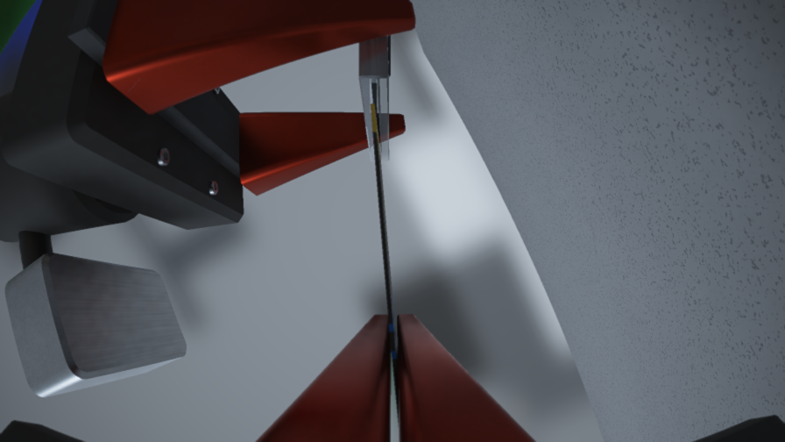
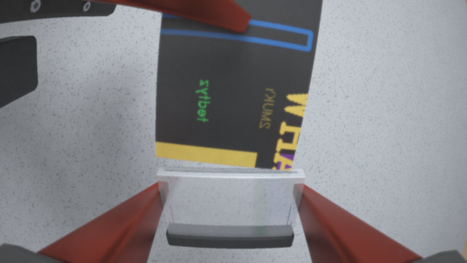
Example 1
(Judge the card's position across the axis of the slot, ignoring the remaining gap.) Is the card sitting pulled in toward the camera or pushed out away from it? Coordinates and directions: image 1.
Pulled in toward the camera, 3 mm.
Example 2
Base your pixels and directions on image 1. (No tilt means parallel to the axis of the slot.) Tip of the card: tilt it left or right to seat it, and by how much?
Right by 3°
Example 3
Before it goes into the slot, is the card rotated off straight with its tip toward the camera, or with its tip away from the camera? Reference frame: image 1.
It's rotated with its tip toward the camera.
